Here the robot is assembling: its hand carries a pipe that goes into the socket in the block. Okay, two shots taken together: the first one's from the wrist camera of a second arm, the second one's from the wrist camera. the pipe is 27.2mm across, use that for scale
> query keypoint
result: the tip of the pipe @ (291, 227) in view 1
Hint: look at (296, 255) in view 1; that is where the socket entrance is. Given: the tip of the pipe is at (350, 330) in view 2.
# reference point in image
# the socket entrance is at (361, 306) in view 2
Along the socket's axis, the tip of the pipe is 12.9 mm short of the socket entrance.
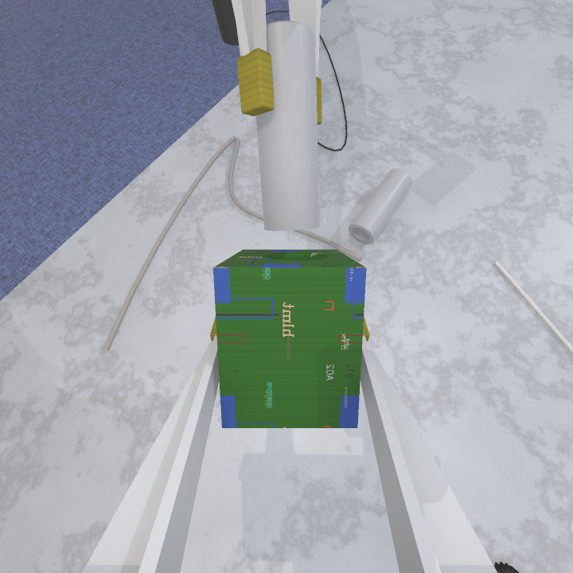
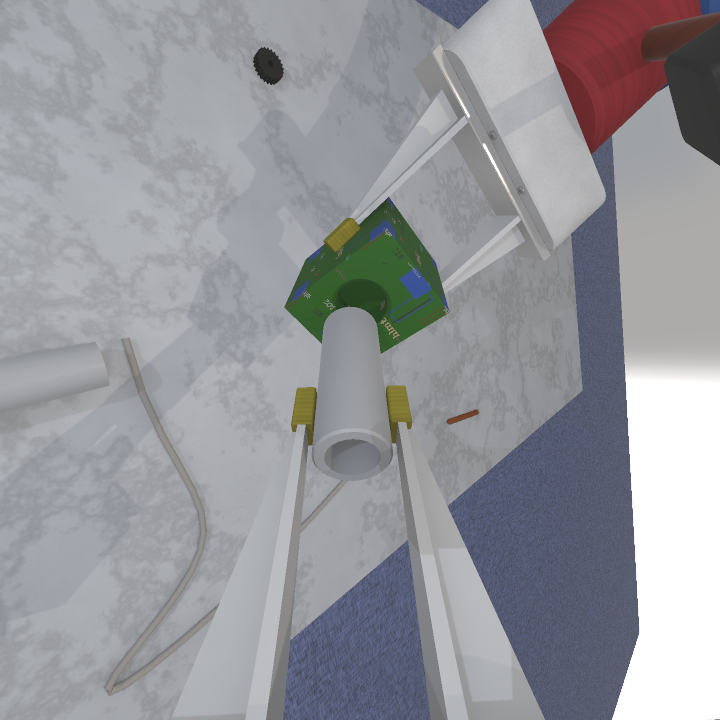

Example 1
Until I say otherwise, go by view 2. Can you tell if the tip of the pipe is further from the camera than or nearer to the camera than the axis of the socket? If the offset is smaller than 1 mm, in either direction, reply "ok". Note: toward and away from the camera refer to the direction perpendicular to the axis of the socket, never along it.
further

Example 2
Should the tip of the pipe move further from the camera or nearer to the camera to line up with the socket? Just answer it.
nearer

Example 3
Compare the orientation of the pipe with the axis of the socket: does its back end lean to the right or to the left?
right

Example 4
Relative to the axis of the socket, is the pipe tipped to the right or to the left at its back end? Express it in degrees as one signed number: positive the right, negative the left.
5

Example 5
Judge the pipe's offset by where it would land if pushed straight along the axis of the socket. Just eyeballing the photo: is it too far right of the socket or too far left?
It's too far left.

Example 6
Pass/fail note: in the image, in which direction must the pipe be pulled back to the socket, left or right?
Right
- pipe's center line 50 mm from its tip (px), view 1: (286, 113)
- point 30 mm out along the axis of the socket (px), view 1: (296, 189)
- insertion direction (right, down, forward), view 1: [0.00, 0.98, 0.21]
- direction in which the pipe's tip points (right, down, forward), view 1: [0.05, 0.96, 0.27]
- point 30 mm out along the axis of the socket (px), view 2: (357, 339)
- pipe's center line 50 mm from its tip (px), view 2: (351, 399)
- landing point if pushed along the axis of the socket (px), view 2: (352, 317)
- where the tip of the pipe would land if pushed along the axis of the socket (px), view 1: (291, 254)

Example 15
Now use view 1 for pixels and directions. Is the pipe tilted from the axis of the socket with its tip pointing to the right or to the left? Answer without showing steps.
right

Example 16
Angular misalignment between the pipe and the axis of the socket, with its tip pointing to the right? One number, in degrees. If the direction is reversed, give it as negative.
3
